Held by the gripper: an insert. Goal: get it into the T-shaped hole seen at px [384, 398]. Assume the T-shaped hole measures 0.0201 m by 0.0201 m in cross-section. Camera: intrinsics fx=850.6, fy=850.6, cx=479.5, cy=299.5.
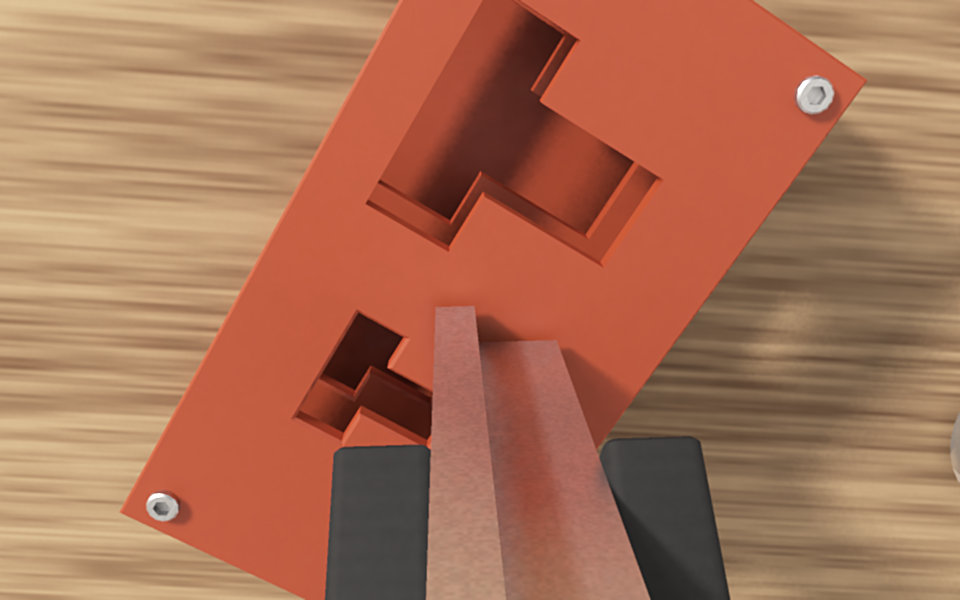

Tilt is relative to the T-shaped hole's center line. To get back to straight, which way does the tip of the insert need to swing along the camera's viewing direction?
Toward the camera
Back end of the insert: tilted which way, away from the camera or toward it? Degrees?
Toward the camera, 2°
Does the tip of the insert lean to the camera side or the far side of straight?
It leans to the far side, by 2°.
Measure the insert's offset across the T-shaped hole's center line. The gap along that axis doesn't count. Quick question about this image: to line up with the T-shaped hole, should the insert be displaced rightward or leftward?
It should be displaced leftward.
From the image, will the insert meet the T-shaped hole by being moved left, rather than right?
Yes
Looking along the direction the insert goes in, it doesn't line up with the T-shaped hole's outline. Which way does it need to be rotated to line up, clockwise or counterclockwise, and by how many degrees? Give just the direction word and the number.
clockwise 32
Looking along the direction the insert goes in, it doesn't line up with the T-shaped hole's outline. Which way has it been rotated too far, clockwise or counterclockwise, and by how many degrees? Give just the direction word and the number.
counterclockwise 32
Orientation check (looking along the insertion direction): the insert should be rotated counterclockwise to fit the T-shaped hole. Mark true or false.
False
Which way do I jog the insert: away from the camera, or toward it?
away
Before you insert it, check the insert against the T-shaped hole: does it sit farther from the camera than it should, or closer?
Closer
